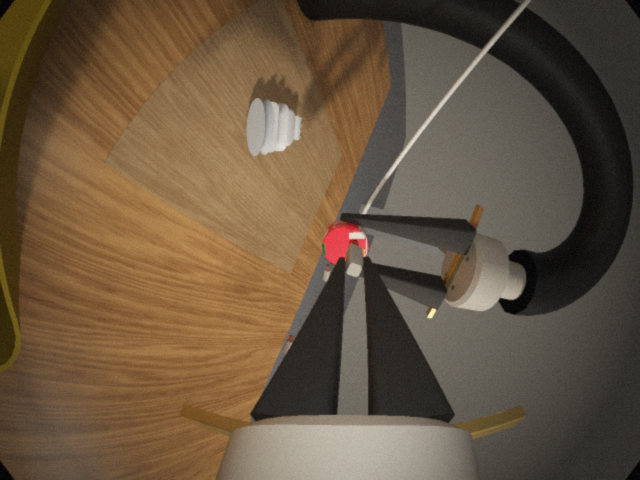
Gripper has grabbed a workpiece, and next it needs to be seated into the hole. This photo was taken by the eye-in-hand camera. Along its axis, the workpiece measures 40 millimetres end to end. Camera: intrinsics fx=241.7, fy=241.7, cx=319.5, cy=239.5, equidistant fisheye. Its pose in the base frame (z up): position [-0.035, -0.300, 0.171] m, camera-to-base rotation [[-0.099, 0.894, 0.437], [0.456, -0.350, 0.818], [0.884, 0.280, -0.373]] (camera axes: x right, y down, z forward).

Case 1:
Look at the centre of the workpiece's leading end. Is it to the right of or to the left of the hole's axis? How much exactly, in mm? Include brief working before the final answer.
Leading end at (353, 244), hole at (353, 243)
Gap along the axis ≈ 11.1 mm
Pushed straight in, it lands at (353, 238)
Its miss has a component of 0.2 px to the right
Scale that way ≈ 1.14 px/mm
Offset = 0.2 / 1.14 = 0.2 mm
Answer: 0.2 mm right

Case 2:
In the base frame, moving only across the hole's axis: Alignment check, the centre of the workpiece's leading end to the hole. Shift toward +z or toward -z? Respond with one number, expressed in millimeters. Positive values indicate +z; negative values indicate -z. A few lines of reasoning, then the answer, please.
Move to the right ≈ -0.1 mm, along [-0.18, 0.35, 0.92]
Move away from the viewer ≈ 4.5 mm, along [0.98, 0.07, 0.17]
z: -0.1 × 0.92 + 4.5 × 0.17 = 0.7 mm
Answer: 0.7

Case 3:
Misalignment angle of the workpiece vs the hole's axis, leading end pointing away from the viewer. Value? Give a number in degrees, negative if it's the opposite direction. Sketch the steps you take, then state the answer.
If it were straight, the workpiece would be seen about 26° from end-on
It's seen about 26° from end-on
Its rear end leans 26 - 26 = 0°
Answer: 0

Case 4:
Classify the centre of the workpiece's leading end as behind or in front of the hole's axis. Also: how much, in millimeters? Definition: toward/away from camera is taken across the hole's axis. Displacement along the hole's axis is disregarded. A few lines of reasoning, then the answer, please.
Leading end at (353, 244), hole at (353, 243)
Gap along the axis ≈ 11.1 mm
Pushed straight in, it lands at (353, 238)
Its miss has a component of 4.6 px toward the viewer
Scale that way ≈ 1.03 px/mm
Offset = 4.6 / 1.03 = 4.5 mm
Answer: 4.5 mm in front

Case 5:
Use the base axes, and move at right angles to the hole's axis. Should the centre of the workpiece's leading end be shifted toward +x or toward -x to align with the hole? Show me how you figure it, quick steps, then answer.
Move to the right ≈ -0.1 mm, along [-0.18, 0.35, 0.92]
Move away from the viewer ≈ 4.5 mm, along [0.98, 0.07, 0.17]
x: -0.1 × -0.18 + 4.5 × 0.98 = 4.4 mm
Answer: +x

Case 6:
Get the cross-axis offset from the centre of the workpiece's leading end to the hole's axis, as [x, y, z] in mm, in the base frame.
[4.4, 0.2, 0.6]

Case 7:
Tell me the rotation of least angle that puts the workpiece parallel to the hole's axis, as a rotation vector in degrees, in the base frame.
[0, 0, 0]

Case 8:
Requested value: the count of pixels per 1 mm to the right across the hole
1.1

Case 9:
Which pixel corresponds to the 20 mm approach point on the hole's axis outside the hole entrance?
(353, 254)

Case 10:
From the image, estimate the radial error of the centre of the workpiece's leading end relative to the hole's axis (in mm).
4.5
